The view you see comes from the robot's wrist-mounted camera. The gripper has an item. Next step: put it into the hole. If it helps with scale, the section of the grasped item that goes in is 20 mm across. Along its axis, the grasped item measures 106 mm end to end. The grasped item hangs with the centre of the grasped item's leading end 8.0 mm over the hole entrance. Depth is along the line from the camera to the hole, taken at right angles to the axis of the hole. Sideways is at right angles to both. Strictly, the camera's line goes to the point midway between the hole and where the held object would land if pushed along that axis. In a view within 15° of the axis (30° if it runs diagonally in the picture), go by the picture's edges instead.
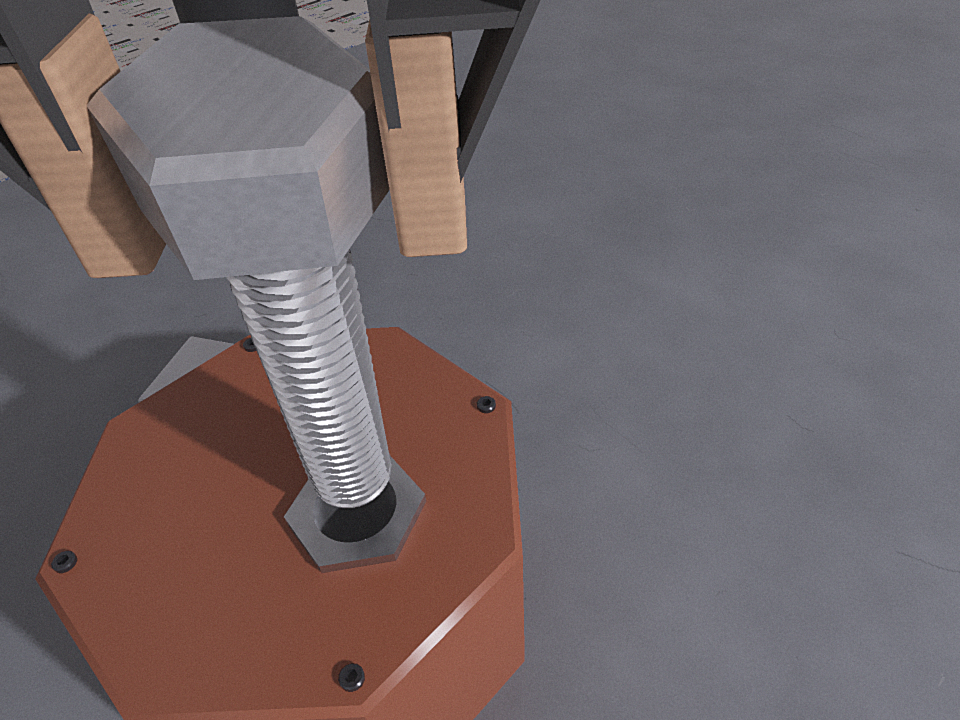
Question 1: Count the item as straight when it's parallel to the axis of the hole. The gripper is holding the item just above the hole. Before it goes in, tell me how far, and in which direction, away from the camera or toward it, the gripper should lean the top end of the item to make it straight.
11 degrees, away from the camera
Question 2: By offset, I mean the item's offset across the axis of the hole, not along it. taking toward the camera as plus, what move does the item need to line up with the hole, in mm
+4 mm
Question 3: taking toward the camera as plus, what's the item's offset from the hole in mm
-4 mm
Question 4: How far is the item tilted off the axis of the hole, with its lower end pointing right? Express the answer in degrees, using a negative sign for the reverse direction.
0
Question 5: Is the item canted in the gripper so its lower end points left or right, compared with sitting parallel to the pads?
left
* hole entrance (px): (354, 505)
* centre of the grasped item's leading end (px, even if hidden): (351, 472)
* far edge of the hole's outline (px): (344, 473)
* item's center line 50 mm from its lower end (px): (316, 353)
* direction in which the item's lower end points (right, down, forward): [-0.02, 0.58, 0.82]
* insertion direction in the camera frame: [0.05, 0.70, 0.71]
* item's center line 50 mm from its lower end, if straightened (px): (303, 321)
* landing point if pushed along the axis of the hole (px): (356, 490)
